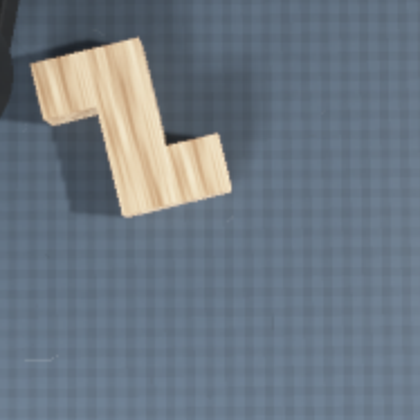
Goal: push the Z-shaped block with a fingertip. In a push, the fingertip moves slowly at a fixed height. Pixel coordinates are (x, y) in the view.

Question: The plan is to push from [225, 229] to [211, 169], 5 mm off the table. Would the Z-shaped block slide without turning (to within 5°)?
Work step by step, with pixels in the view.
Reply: In the view, it goes mostly up.
The center of mass is at [133, 129].
The push's line passes right of the center of mass.
Pushing up, right of the center of mass, turns it counterclockwise.
Answer: No
